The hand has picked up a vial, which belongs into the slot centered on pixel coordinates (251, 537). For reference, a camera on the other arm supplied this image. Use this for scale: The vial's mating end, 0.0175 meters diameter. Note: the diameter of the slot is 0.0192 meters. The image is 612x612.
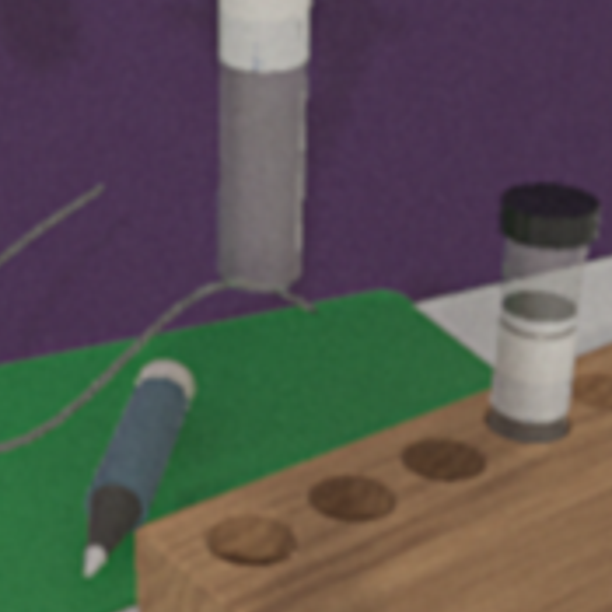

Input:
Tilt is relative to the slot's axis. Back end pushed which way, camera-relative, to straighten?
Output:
Away from the camera.
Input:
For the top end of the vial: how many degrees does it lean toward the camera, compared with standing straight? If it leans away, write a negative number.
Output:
+3°
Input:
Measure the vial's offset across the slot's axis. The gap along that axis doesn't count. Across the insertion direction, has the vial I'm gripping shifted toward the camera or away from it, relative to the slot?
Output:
It has shifted away from the camera.
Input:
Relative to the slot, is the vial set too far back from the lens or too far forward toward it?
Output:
Too far back from the lens, 35.5 mm.
